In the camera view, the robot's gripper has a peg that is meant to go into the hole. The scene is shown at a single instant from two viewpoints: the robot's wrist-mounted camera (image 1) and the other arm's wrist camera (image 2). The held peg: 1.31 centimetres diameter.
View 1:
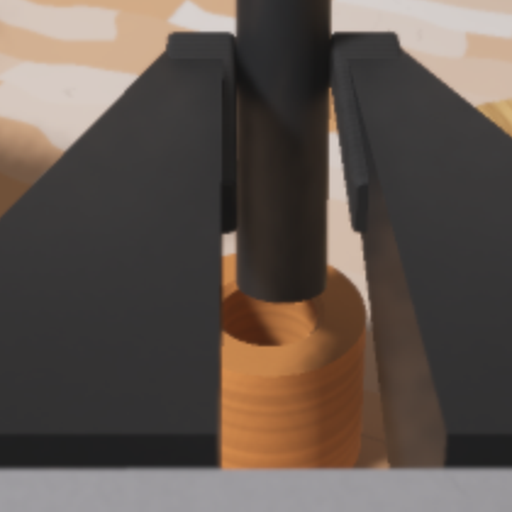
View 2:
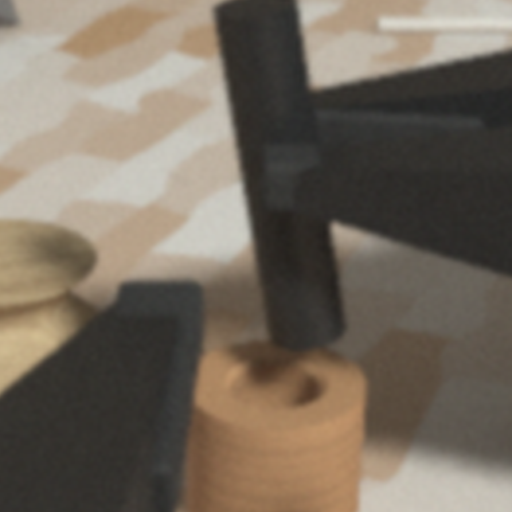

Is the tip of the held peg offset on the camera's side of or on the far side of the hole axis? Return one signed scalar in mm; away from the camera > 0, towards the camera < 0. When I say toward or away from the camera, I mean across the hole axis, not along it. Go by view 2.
2
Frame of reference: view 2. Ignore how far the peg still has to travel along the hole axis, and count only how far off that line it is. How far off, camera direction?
2 mm too far from the camera.
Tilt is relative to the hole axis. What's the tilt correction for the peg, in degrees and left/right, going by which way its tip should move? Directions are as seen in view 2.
10° left
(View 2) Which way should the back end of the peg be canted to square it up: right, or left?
It should be canted right.
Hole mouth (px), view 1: [268, 308]
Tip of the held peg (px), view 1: [281, 281]
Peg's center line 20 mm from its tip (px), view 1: [282, 148]
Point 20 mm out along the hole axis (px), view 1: [269, 193]
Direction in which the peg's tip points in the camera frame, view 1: [0.00, 0.98, 0.20]
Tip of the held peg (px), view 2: [307, 331]
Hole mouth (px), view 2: [276, 382]
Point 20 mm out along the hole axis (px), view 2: [279, 272]
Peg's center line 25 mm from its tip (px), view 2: [285, 191]
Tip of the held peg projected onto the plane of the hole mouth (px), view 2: [305, 376]
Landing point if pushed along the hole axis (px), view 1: [280, 330]
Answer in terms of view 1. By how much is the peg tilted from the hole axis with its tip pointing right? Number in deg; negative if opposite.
0
